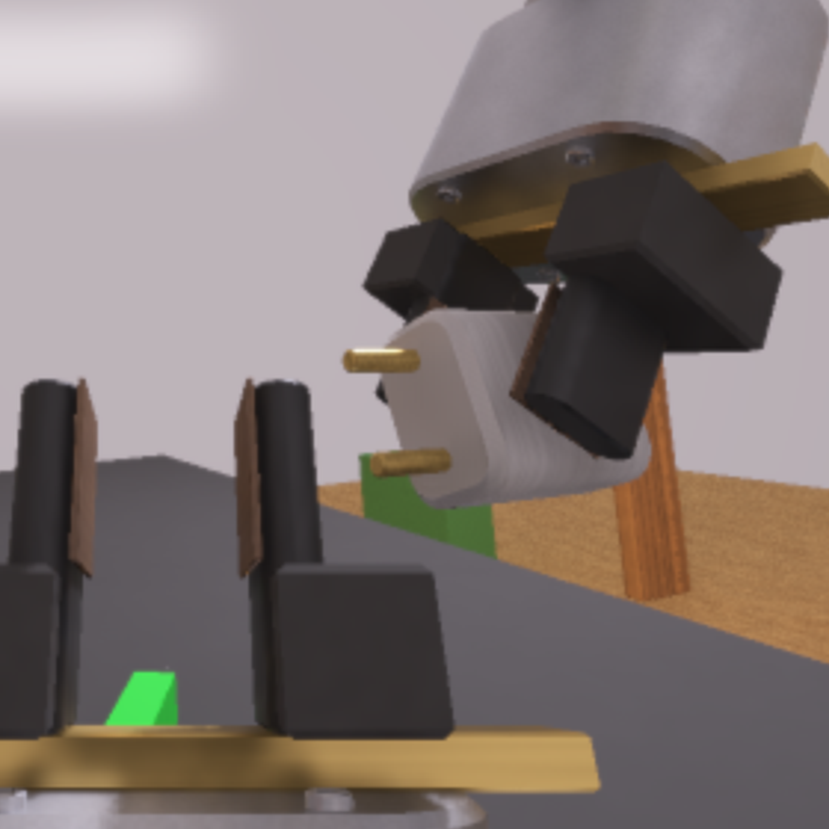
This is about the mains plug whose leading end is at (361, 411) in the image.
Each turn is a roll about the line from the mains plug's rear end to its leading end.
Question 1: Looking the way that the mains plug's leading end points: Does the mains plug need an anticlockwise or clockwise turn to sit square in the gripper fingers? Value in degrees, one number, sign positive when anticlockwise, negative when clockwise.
20

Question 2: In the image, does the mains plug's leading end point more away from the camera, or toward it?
Toward

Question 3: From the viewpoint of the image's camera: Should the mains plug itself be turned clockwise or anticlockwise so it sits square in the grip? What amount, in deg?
Clockwise, 20°

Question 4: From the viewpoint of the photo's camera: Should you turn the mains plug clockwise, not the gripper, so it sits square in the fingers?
Yes
